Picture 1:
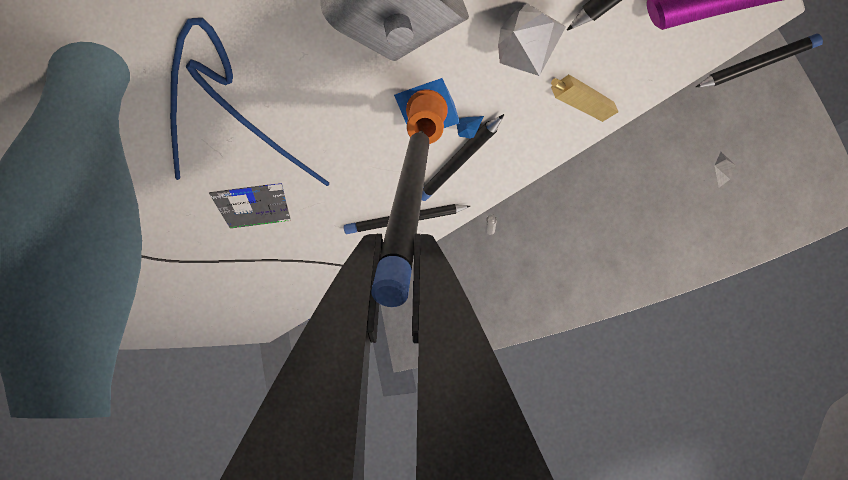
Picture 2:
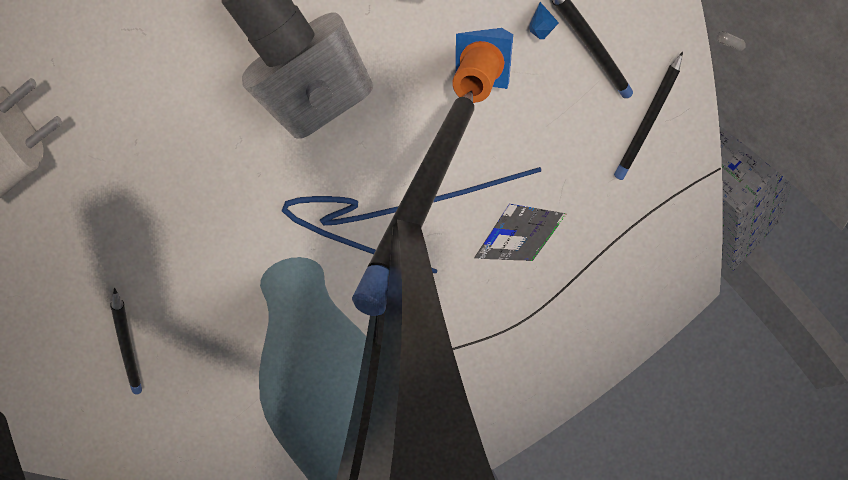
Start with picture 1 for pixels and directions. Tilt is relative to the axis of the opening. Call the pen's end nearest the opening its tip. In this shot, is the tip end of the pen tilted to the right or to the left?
It's tilted to the right.

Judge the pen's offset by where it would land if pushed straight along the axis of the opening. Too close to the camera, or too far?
Too far.

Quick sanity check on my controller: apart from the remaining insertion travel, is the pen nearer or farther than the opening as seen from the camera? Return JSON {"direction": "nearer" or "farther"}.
{"direction": "farther"}

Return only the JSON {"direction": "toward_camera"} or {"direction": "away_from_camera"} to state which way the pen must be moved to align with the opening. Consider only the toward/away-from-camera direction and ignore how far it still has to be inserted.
{"direction": "toward_camera"}

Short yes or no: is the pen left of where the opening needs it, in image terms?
Yes

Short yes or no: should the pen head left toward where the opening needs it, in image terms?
No
